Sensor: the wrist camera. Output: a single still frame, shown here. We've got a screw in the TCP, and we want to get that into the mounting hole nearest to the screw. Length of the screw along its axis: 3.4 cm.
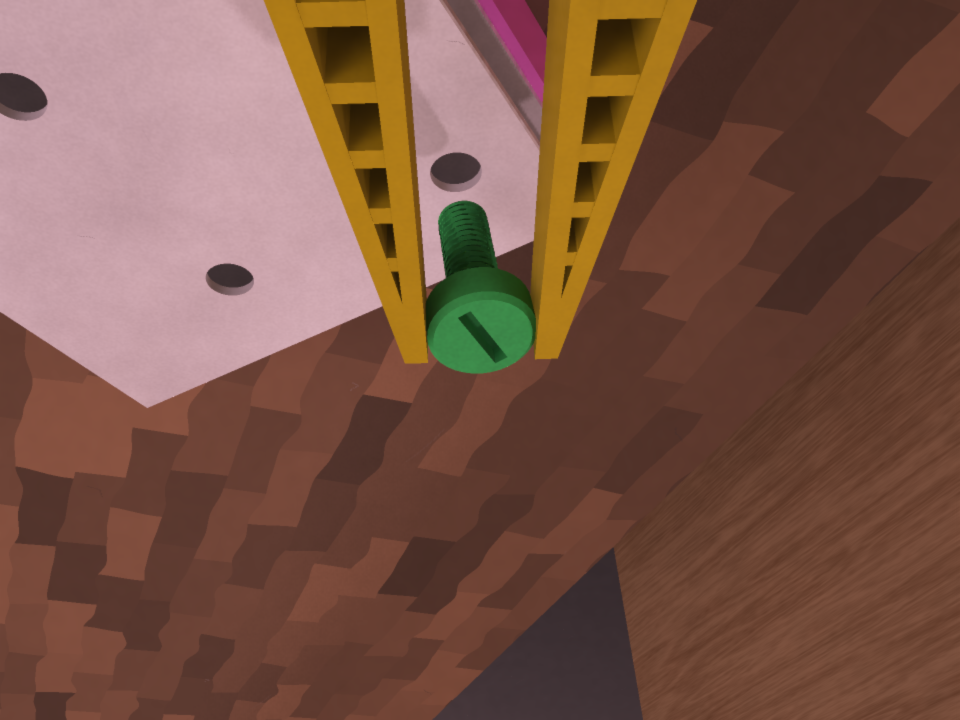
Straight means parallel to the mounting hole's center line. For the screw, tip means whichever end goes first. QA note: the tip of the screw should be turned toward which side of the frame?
Right
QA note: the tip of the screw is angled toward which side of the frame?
Left
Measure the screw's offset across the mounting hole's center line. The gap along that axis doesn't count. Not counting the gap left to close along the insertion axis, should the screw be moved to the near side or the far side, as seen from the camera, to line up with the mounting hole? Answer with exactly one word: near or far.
near
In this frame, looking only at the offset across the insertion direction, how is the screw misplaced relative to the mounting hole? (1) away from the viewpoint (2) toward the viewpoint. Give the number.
1
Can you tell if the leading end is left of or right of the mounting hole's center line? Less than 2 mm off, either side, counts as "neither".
neither
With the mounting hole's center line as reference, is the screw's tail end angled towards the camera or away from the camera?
towards
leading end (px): [462, 220]
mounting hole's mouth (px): [456, 172]
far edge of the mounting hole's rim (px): [457, 191]
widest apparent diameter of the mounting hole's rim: 52 px
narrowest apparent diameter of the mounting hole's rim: 39 px
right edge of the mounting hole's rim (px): [481, 170]
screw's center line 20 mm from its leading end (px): [474, 286]
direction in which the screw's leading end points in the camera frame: [-0.12, -0.69, 0.71]
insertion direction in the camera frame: [-0.07, -0.79, 0.61]
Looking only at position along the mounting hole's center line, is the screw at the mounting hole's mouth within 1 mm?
no
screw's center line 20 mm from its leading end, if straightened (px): [469, 297]
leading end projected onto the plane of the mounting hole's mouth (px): [459, 184]
